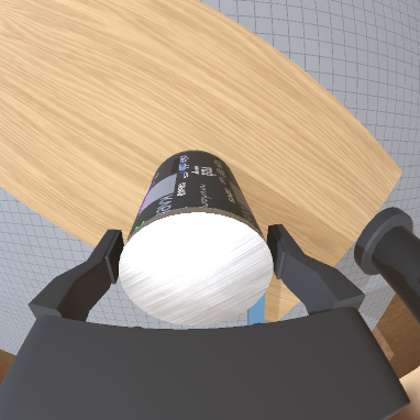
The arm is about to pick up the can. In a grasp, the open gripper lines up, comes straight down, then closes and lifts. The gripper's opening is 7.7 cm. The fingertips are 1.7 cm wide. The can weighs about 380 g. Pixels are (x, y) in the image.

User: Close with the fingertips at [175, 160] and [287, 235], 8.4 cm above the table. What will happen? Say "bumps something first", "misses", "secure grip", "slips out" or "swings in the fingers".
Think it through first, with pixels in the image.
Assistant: Way in: clear.
The fingers overlap it by 2.6 cm from their tips.
They meet a corner or a slope.
That's too steep for friction to hold.
Answer: slips out
